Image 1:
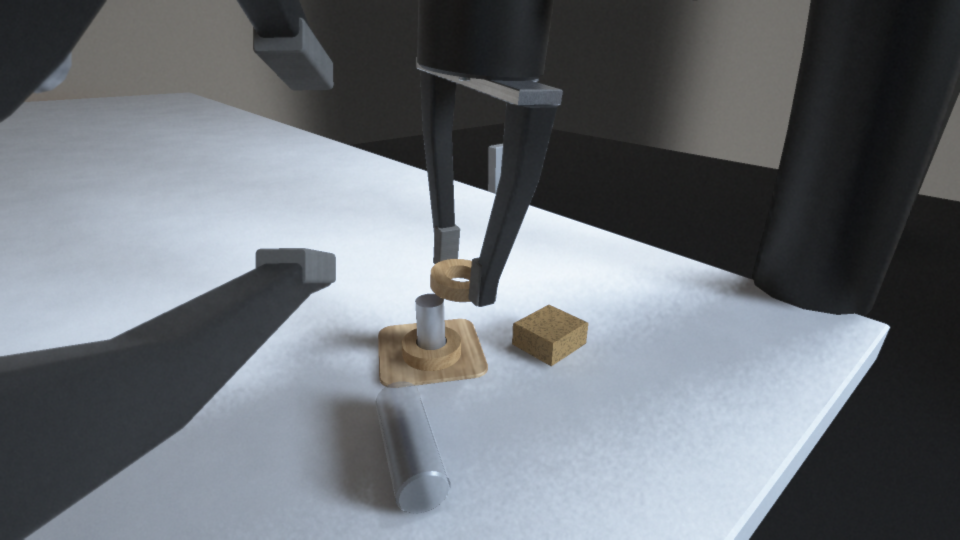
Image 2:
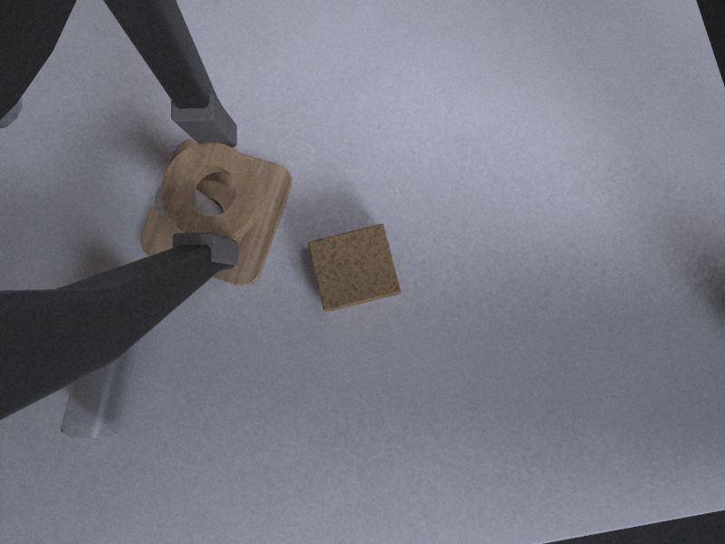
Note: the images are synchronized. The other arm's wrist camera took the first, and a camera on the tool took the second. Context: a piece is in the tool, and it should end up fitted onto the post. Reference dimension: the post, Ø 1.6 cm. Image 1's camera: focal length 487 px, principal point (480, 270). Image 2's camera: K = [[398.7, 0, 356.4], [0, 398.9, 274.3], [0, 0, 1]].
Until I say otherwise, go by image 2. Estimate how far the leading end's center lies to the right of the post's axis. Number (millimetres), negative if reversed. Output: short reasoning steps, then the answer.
Leading end at (218, 196), post at (175, 199)
Gap along the axis ≈ 4.3 mm
Pushed straight on, it lands at (223, 199)
Its miss has a component of 48.1 px to the right
Scale that way ≈ 2.56 px/mm
Offset = 48.1 / 2.56 = 18.8 mm
=> 18.8
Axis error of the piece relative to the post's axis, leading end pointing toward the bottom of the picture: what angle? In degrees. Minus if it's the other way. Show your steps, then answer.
Leading end at (218, 196)
10 mm back along its center line: (208, 189)
If it were straight, that would be at (207, 187)
The difference has a component of 2.5 px toward the bottom of the picture
At about 2.79 px/mm, that's 2.5 / 2.79 = 0.9 mm
Its rear end leans asin(0.9 / 10) = 5° that way, so its leading end points toward the top of the picture
=> -5
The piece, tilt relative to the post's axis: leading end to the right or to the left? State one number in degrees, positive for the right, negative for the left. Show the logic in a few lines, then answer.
Leading end at (218, 196)
10 mm back along its center line: (208, 189)
If it were straight, that would be at (207, 187)
The difference has a component of 1.3 px to the right
At about 2.83 px/mm, that's 1.3 / 2.83 = 0.5 mm
Its rear end leans asin(0.5 / 10) = 3° that way, so its leading end points to the left
=> -3
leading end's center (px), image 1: (459, 286)
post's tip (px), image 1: (429, 300)
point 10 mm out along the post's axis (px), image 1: (428, 284)
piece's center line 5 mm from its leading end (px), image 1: (460, 278)
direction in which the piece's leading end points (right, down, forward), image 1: [-0.09, 0.87, 0.48]
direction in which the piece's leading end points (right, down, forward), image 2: [0.00, 0.02, 1.00]
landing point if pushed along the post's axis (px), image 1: (460, 292)
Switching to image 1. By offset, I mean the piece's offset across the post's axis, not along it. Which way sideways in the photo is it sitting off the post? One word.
right
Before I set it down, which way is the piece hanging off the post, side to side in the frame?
Right
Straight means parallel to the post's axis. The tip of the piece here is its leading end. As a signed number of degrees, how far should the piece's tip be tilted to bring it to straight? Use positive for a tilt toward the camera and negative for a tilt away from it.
+4°
